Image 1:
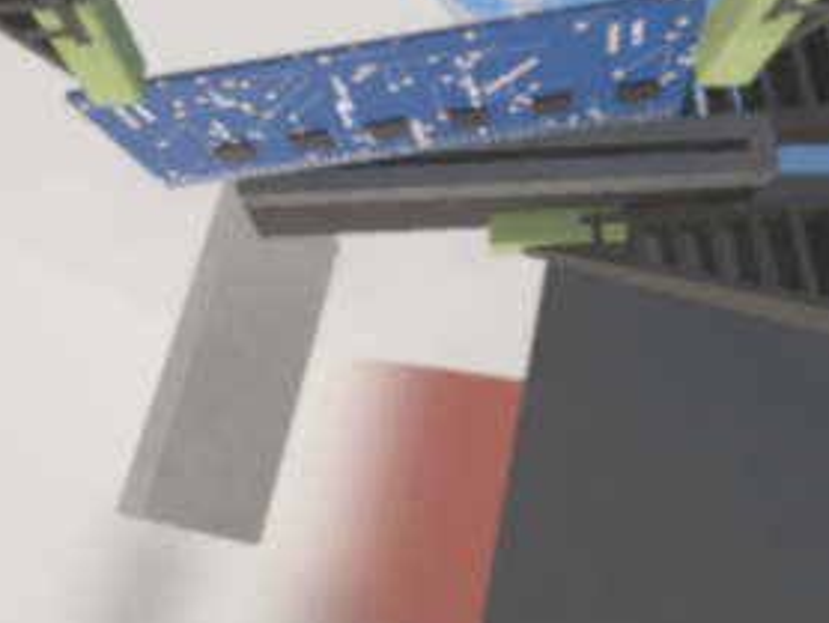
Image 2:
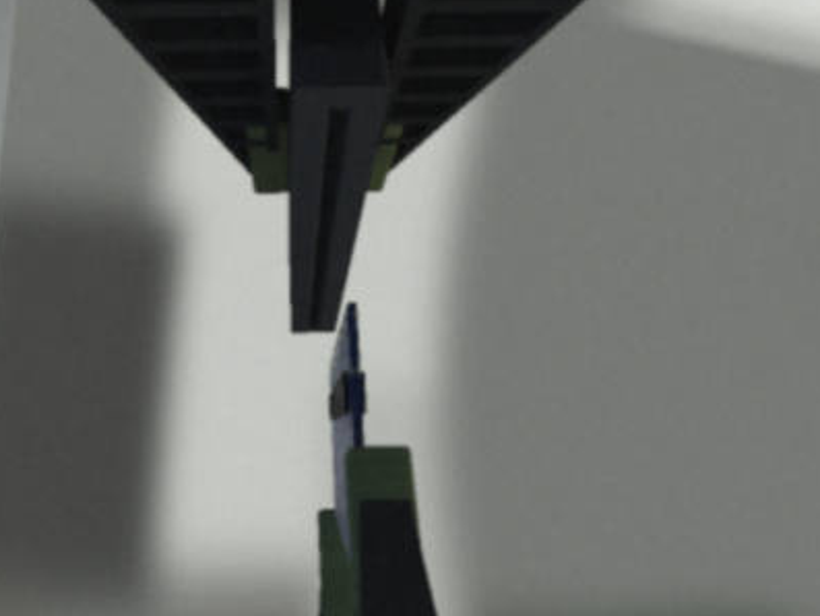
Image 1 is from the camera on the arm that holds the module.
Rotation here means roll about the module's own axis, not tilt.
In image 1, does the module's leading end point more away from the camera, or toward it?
away
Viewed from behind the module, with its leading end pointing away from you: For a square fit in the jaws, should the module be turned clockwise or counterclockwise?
clockwise
